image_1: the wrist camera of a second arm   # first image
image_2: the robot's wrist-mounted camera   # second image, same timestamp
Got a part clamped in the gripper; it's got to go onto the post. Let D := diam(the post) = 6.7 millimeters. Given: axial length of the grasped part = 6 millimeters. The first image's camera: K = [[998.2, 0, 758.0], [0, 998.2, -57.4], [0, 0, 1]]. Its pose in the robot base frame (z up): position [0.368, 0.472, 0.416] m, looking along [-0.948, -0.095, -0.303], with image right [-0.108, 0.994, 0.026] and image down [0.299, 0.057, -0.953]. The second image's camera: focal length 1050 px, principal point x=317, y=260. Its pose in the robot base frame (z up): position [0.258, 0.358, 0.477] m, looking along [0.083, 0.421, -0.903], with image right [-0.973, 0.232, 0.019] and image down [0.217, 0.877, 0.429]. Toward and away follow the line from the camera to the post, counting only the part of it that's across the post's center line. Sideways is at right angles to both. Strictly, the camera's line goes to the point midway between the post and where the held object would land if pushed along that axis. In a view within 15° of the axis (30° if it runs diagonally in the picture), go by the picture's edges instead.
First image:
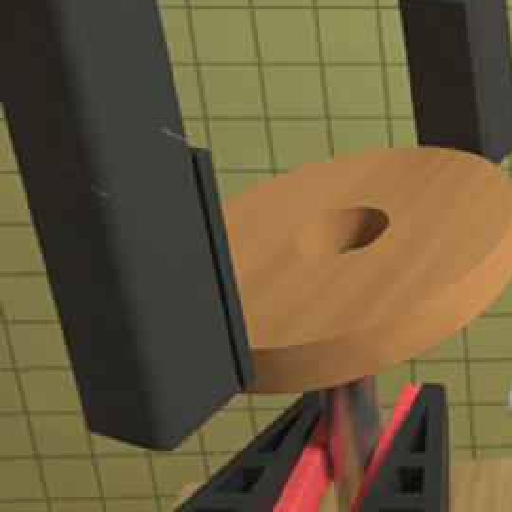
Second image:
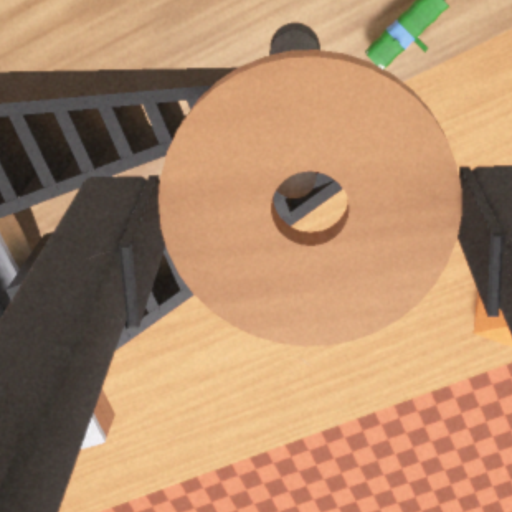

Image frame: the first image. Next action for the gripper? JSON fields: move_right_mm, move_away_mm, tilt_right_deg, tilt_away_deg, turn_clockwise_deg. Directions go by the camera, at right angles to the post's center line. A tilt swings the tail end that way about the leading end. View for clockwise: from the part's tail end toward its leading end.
{"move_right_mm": -2.0, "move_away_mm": -1.4, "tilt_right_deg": 4, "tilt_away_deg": -2, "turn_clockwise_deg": 0}
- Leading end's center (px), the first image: x=351, y=273
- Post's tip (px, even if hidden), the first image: x=341, y=331
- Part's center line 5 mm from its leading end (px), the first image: x=344, y=238
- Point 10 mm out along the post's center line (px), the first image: x=332, y=261
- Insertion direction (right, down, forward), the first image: [-0.01, 0.95, 0.30]
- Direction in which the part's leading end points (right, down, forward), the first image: [0.06, 0.95, 0.30]
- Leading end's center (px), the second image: x=310, y=196
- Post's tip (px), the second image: x=293, y=177
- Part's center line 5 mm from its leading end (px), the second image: x=310, y=206
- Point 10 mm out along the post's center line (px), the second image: x=293, y=201
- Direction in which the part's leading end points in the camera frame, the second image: [0.01, -0.35, 0.94]
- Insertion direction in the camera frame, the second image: [-0.02, -0.42, 0.91]
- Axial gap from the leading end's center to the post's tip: 6.8 mm
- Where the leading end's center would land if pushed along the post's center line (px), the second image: x=310, y=179
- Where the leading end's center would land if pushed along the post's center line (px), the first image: x=357, y=320
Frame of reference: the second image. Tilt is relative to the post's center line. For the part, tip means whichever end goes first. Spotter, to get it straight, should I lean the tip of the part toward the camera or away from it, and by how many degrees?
Toward the camera, 4°
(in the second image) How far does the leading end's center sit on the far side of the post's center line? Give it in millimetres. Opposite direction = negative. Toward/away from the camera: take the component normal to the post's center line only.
0.4
